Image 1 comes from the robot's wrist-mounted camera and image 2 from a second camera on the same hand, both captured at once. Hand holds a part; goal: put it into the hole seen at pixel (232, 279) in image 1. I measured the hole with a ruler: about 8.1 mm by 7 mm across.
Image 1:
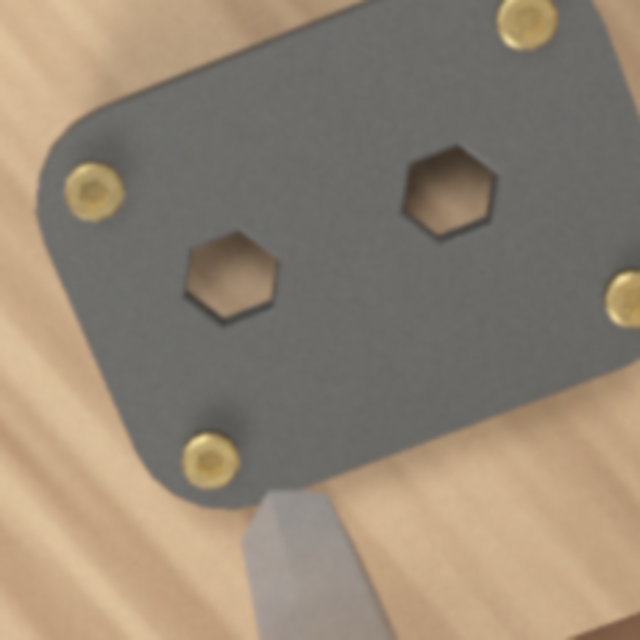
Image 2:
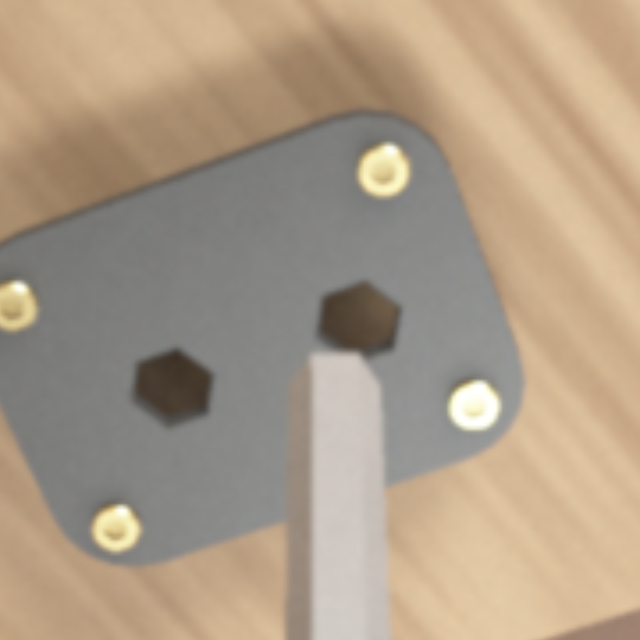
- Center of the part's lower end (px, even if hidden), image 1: (296, 540)
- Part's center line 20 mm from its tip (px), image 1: (327, 634)
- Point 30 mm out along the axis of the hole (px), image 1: (259, 443)
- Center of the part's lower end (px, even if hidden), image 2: (334, 382)
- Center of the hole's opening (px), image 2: (358, 323)
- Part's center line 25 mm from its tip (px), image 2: (337, 601)
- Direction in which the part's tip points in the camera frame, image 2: [0.02, -0.63, 0.78]
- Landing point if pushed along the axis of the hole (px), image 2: (333, 252)
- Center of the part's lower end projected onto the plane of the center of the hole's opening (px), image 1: (262, 361)
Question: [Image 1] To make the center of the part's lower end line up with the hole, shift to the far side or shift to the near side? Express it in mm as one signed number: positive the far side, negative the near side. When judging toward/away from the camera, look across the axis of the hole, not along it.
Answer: -7.1
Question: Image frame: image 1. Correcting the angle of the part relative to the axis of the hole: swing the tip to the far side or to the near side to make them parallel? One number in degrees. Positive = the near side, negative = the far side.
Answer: 14
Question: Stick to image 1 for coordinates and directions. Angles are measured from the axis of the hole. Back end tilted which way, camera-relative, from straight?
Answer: Toward the camera.
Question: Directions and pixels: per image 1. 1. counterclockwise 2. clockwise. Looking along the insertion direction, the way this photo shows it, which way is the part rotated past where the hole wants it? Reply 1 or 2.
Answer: 2
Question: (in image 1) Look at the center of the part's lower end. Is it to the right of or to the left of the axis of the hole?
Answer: Right
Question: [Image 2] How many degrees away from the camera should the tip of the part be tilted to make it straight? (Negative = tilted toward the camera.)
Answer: 14°
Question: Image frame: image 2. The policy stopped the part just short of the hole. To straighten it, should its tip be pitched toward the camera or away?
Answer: Its tip should be pitched away from the camera.
